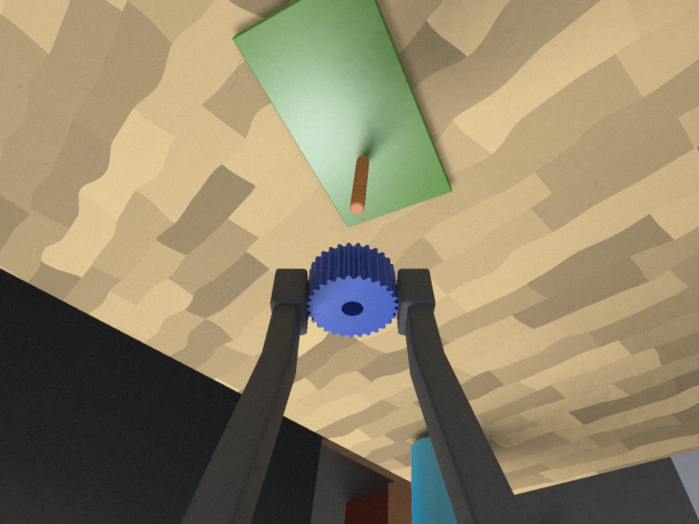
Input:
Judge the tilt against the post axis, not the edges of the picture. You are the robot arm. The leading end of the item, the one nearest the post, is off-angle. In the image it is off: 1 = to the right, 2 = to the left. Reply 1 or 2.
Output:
2
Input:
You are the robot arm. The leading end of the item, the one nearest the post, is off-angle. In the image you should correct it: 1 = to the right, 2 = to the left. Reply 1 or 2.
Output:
1
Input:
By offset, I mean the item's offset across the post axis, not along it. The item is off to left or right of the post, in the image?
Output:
Right
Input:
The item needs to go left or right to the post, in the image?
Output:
Left
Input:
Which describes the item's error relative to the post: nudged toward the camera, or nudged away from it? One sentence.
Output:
It's nudged toward the camera.
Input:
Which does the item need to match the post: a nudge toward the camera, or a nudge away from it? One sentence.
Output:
It needs a nudge away from the camera.
